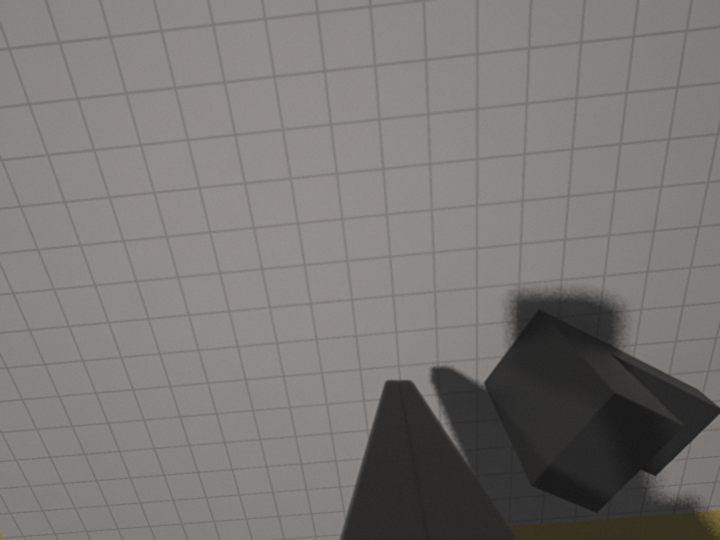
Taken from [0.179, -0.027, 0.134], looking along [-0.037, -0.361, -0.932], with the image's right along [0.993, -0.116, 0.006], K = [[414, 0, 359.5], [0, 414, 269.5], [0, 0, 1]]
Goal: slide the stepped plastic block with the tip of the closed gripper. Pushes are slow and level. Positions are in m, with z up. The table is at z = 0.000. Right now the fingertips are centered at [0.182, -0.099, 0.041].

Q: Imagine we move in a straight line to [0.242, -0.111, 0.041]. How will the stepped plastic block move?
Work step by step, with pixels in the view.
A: The push goes from [398, 386] to [615, 403].
In the view, it goes mostly right.
The center of mass is at [589, 403]. Projected to the push's height, it's at [630, 456].
The push's line passes above the center of mass.
Pushing right, above the center of mass, turns it clockwise.
Answer: It slides, and turns clockwise by about 15° (seen from above).
